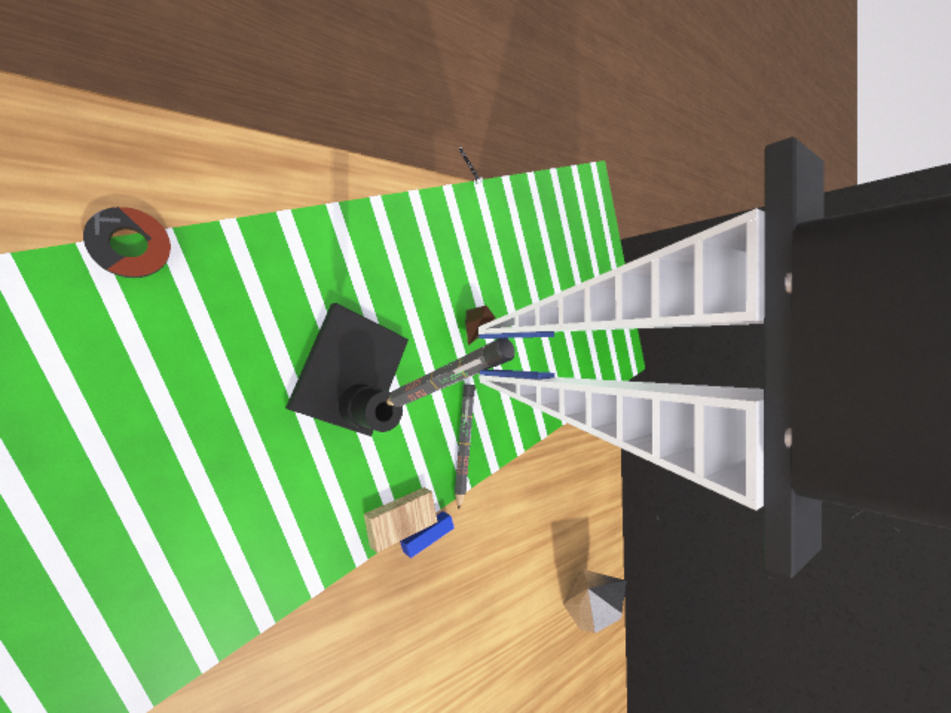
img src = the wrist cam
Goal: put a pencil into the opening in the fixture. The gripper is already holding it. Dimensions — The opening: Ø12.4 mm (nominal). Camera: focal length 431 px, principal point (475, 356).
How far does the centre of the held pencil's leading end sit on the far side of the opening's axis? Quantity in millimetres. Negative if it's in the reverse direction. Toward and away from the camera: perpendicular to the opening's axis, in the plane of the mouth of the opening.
-8.1
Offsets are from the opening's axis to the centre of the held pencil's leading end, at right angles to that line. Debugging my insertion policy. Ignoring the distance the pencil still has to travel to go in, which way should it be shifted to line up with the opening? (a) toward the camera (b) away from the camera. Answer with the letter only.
b
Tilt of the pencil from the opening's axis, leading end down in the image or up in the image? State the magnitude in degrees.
down, 18 degrees
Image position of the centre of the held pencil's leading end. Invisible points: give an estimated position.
(386, 403)
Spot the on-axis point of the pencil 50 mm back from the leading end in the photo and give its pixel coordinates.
(432, 382)
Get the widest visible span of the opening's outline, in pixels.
20 px
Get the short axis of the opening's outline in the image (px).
17 px
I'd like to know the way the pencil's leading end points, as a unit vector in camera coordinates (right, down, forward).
[-0.62, 0.30, 0.73]
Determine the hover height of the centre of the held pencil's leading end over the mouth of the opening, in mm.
15.9 mm
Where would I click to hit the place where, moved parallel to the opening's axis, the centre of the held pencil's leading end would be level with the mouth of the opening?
(375, 400)
